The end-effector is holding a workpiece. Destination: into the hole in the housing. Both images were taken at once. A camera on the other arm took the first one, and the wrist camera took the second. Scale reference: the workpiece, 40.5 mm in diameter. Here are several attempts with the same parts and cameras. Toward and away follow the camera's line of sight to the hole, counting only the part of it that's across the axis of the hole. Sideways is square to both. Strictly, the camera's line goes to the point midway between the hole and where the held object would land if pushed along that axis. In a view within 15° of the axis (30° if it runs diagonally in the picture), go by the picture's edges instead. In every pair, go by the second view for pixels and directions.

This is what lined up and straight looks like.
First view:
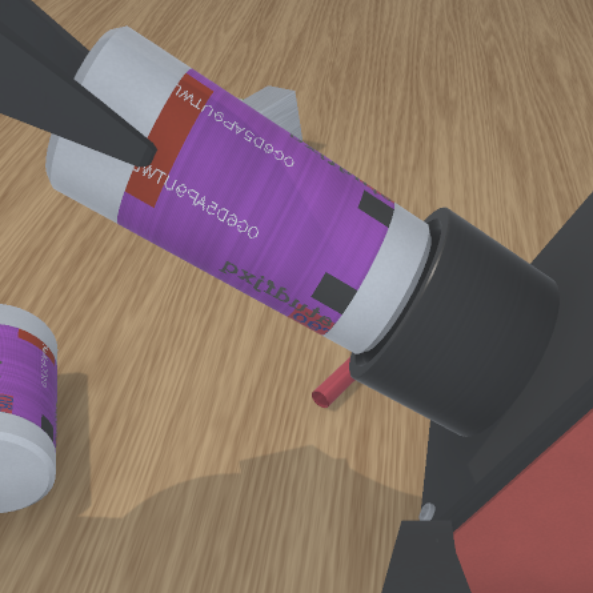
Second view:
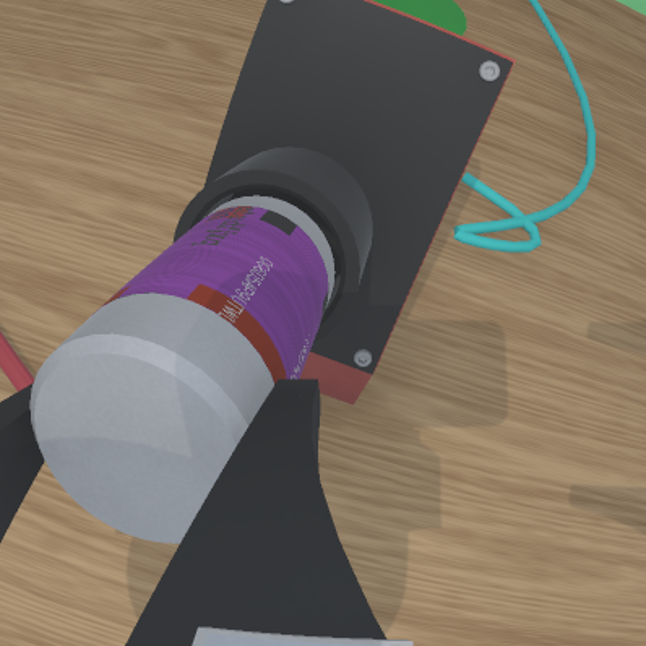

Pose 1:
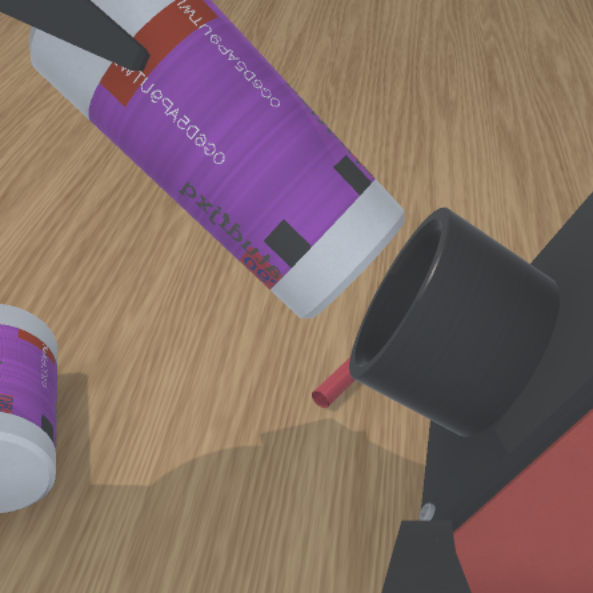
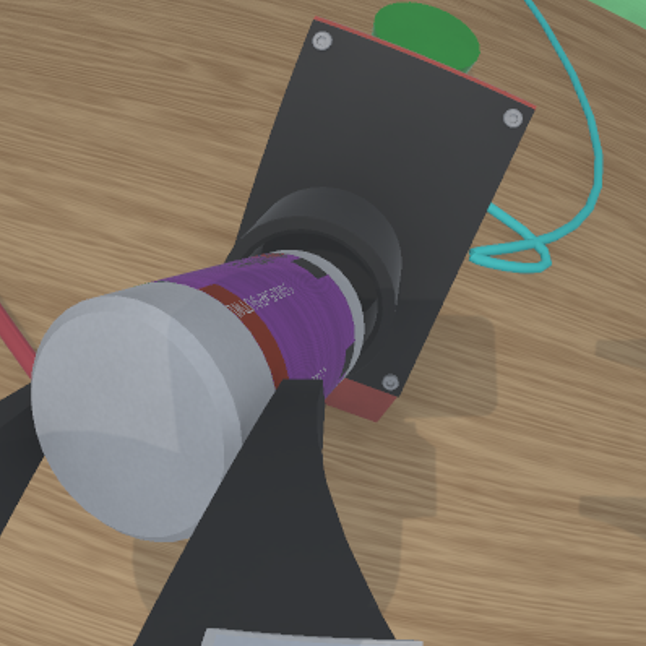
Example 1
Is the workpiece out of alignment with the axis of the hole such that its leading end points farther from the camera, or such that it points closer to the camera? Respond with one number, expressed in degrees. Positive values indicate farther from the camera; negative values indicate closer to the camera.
9
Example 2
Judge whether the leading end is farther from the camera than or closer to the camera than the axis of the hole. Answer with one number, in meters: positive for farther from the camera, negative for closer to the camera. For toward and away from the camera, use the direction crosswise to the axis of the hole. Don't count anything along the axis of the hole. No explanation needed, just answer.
0.0004
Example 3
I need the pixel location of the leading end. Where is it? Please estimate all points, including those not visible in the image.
[293, 323]
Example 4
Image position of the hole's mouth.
[304, 304]
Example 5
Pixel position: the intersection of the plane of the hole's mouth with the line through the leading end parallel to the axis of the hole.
[302, 305]
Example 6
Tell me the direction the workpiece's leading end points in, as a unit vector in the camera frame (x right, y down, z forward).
[0.11, -0.23, 0.97]
